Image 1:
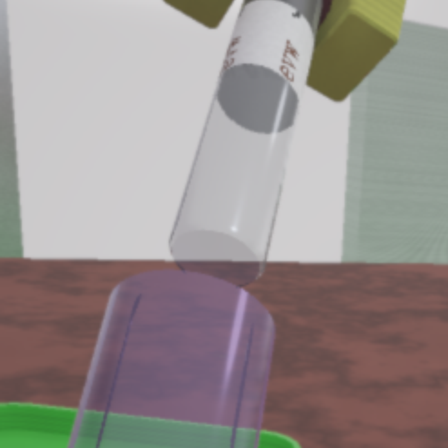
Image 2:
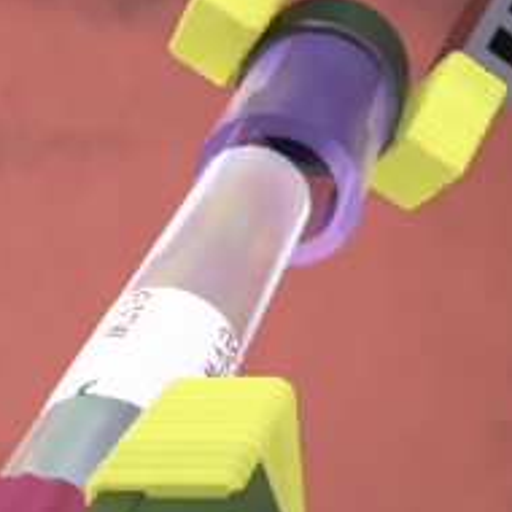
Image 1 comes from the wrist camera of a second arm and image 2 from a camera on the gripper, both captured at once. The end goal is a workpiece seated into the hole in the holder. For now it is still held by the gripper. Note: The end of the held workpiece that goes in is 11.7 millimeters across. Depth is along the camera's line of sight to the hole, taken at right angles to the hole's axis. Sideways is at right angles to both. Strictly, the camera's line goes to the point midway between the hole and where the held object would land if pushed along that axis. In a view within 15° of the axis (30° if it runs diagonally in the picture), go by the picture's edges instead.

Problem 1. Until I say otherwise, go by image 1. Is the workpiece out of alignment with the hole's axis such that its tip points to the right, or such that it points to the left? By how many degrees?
left, 2 degrees

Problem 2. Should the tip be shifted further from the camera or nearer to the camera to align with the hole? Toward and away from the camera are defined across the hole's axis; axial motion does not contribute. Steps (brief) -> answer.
Image 1: tip at (216, 260), hole at (194, 321)
Image 2: tip at (258, 192), hole at (277, 192)
Let g be the gap along the axis, d the offset away from image 1's camera, and s the offset to the right in image 1
s ≈ 1.0 mm
In image 1 it looks 7.9 mm out along the axis: 0.83 g - 0.56 d = 7.9
In image 2 it looks 0.8 mm out along the axis: 0.47 g + 0.86 d + 0.2 s = 0.8
Solving: g = 7.3 mm, d = -3.3 mm
So: further

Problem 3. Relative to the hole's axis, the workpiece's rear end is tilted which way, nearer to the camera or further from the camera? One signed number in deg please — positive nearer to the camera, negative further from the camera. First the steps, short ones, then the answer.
Tip at (216, 260)
50 mm back along its center line: (278, 21)
If it were straight, that would be at (268, 11)
The difference has a component of 6.0 px further from the camera
At about 5.62 px/mm, that's 6.0 / 5.62 = 1.1 mm
Its rear end leans asin(1.1 / 50) = 1° that way, so its tip points nearer to the camera
So: -1

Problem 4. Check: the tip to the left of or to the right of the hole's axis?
right
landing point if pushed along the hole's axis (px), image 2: (272, 164)
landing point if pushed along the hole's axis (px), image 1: (206, 308)
